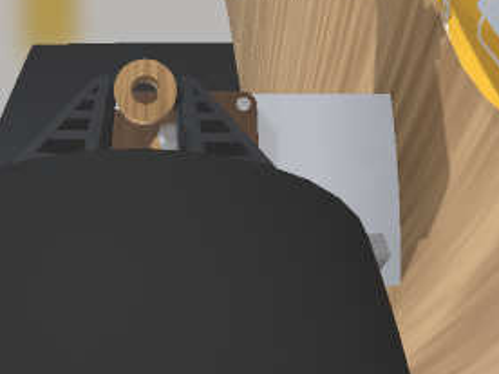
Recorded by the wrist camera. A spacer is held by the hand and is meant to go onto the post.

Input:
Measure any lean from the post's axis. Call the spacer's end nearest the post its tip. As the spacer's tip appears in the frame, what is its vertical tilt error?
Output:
Tip tilted up
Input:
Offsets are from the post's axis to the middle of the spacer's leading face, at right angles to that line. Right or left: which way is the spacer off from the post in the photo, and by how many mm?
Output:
Left, 7.0 mm
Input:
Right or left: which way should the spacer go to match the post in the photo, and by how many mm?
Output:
Right, 7.0 mm
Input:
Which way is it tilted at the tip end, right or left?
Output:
left
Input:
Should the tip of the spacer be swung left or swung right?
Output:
It should be swung right.
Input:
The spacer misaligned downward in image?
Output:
No
